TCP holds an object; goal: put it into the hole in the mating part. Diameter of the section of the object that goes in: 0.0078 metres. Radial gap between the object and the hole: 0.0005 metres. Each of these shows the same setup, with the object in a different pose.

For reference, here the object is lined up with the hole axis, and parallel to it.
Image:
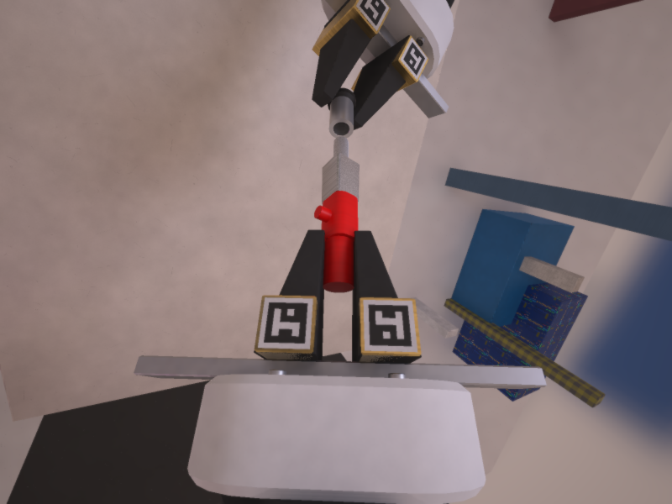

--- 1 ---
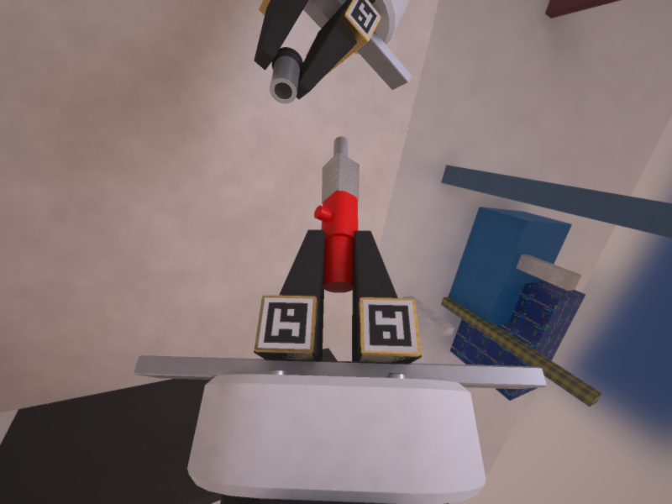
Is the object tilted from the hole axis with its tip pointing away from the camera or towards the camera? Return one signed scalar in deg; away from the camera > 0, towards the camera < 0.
0
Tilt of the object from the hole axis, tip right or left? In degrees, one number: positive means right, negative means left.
0
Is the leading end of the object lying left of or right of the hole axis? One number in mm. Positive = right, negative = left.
+32
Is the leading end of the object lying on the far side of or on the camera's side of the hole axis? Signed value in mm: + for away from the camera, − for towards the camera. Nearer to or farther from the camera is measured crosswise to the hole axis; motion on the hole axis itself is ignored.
+14
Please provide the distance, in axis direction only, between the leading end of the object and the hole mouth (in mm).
14 mm
